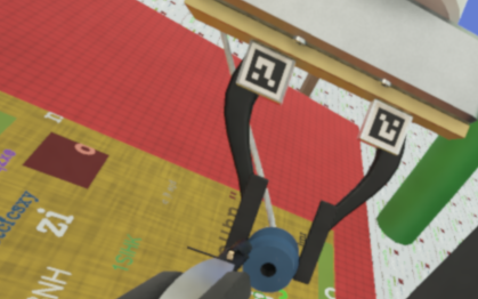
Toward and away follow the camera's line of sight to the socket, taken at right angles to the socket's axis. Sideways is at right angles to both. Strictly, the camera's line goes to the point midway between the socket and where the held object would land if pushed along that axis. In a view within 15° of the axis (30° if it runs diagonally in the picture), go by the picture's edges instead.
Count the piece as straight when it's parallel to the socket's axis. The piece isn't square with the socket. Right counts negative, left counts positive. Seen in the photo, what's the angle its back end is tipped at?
9°
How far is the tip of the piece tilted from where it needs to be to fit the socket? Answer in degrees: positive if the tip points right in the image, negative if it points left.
+9°
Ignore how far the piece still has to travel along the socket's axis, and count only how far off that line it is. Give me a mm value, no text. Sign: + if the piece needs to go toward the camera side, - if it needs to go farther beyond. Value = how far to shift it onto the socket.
-11.7
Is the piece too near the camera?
Yes
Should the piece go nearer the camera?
No
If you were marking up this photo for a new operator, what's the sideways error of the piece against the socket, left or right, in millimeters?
Left, 10.5 mm
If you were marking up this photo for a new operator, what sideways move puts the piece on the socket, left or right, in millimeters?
Right, 10.5 mm
